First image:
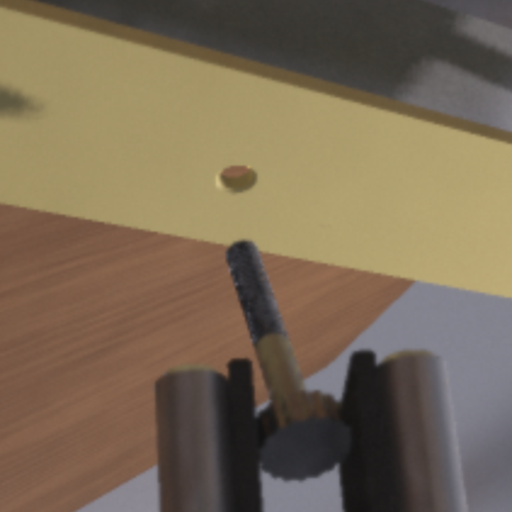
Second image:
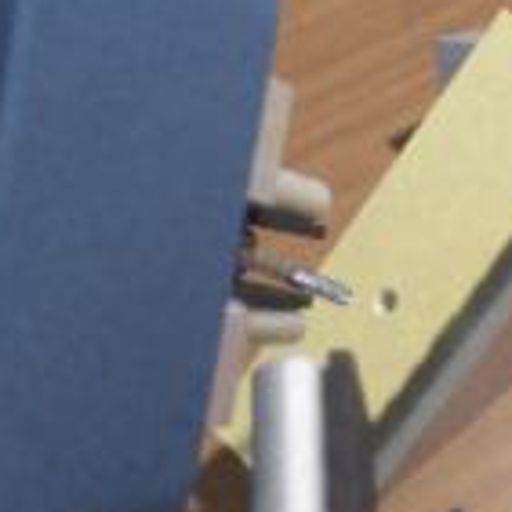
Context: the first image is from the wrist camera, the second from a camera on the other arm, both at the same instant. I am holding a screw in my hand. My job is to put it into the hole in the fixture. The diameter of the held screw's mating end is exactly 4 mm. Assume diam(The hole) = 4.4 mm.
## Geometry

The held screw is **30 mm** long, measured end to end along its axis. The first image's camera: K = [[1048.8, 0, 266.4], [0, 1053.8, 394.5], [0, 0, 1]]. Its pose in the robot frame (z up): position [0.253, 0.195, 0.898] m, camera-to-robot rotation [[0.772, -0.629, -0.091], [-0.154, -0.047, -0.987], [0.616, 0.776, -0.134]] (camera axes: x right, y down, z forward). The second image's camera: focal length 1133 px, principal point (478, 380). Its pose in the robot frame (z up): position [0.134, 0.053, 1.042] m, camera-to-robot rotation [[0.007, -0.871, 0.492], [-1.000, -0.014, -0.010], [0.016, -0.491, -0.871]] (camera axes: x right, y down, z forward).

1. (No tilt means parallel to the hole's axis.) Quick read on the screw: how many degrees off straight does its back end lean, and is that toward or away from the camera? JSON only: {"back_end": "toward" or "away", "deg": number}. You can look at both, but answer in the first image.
{"back_end": "toward", "deg": 13}
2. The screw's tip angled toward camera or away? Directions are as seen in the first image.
away
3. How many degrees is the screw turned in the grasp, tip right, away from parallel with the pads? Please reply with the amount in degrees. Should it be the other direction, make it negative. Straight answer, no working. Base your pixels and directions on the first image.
-9
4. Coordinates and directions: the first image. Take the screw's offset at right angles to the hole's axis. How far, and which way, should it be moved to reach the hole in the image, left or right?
1 mm right
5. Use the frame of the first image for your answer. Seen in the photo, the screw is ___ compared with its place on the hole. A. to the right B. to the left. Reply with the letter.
B
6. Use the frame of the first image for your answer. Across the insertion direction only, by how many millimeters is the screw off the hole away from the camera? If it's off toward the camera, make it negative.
-2 mm
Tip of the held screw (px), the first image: (241, 252)
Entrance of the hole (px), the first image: (236, 179)
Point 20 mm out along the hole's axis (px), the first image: (257, 315)
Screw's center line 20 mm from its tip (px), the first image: (281, 373)
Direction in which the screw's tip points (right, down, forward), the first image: [-0.22, -0.72, 0.66]
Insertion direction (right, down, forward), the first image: [-0.13, -0.87, 0.47]
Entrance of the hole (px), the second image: (386, 301)
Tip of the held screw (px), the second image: (345, 295)
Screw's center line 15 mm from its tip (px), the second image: (288, 273)
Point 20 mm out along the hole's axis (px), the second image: (333, 287)
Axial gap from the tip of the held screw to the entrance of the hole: 12 mm
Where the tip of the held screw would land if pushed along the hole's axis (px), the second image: (377, 303)
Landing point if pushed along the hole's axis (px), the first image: (229, 169)
